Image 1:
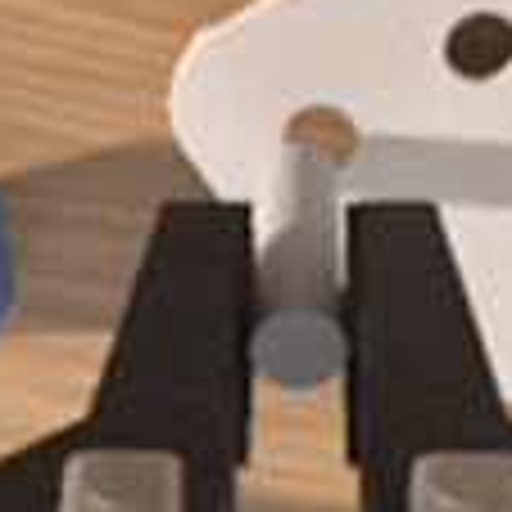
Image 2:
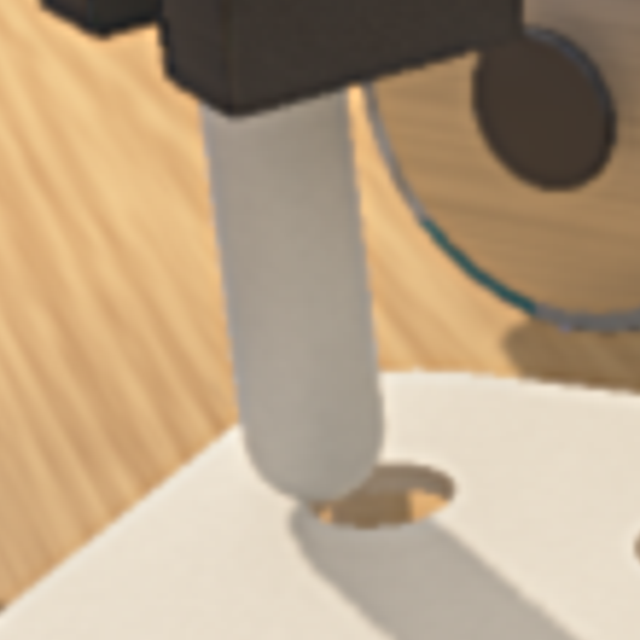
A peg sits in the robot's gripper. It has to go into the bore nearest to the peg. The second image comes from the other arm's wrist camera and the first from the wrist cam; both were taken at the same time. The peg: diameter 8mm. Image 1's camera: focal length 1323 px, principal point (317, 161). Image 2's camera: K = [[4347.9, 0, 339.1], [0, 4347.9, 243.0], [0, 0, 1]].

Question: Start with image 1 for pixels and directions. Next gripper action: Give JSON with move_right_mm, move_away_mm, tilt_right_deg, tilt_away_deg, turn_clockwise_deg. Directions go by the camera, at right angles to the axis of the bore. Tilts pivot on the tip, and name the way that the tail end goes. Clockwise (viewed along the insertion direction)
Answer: {"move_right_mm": 2.2, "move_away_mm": -2.6, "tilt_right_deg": 0, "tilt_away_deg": 0, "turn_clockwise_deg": 0}
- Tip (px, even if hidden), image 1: (300, 161)
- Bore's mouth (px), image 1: (320, 139)
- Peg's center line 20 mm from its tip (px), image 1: (299, 250)
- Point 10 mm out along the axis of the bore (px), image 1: (321, 179)
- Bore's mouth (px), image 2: (382, 495)
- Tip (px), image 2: (321, 493)
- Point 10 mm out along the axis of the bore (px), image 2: (362, 328)
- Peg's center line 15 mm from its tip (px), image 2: (290, 241)
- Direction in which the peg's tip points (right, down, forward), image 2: [0.11, 0.92, 0.37]
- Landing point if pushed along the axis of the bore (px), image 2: (321, 496)
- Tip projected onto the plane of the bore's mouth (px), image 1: (300, 160)
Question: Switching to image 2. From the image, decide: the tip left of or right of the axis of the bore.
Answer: Left
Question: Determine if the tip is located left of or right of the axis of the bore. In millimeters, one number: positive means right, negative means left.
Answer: -3.3
